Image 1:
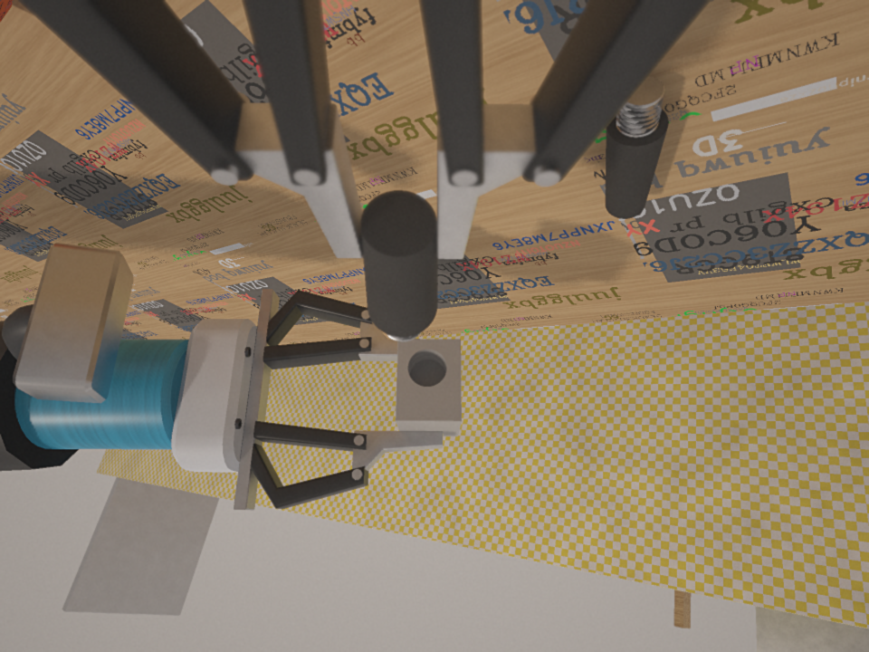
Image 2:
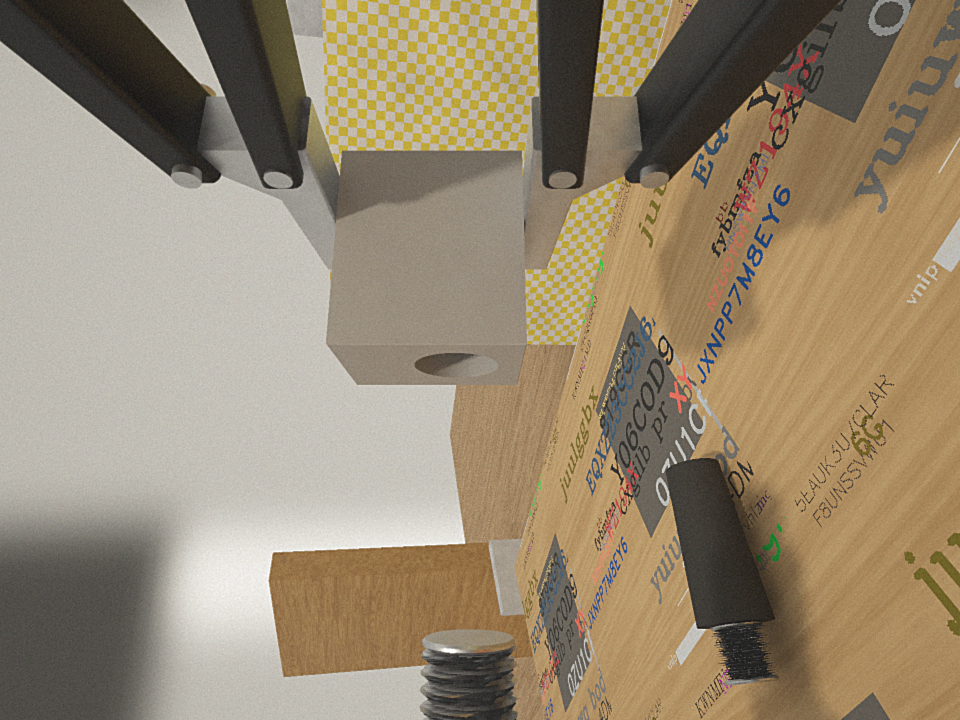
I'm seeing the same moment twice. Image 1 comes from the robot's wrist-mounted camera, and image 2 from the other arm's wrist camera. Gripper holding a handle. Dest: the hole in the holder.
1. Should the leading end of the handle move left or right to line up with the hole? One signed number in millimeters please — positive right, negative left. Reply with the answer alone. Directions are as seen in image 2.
-2.7

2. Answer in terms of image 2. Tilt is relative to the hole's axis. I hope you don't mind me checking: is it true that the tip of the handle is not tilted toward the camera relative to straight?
No

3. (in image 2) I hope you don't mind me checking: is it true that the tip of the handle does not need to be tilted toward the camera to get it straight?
Yes

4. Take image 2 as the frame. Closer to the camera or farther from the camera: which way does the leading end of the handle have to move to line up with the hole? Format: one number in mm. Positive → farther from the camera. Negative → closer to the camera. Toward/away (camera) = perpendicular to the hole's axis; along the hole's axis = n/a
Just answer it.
7.7

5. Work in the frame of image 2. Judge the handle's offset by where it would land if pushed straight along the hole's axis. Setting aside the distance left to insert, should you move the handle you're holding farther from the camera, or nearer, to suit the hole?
Farther

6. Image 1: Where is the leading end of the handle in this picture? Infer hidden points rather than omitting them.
(403, 321)

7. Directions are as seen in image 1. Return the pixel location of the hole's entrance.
(427, 367)

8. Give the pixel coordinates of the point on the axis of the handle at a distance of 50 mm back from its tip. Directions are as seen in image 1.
(400, 254)

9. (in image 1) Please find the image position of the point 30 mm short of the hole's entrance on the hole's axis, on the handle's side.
(426, 346)

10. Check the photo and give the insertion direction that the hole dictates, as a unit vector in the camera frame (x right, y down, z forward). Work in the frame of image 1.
[0.00, 0.34, 0.94]

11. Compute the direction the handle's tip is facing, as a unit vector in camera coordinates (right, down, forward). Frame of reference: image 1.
[-0.04, 0.34, 0.94]

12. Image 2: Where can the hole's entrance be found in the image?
(456, 366)

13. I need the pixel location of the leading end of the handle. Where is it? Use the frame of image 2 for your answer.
(469, 637)

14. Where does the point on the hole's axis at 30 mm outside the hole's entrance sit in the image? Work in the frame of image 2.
(454, 519)

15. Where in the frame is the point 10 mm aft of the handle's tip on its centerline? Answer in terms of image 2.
(468, 705)

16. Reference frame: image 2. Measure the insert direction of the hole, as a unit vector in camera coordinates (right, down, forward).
[0.00, -0.95, 0.30]

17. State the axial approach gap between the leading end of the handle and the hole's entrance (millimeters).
49.1 mm

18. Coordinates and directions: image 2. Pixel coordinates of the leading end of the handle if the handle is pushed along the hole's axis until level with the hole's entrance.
(470, 354)

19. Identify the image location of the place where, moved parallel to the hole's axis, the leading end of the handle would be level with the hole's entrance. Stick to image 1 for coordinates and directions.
(409, 361)

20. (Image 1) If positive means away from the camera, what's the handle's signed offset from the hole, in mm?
+3.9 mm

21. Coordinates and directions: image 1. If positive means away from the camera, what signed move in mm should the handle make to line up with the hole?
-3.9 mm

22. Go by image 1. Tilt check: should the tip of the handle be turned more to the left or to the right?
right

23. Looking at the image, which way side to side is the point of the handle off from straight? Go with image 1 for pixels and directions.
Left
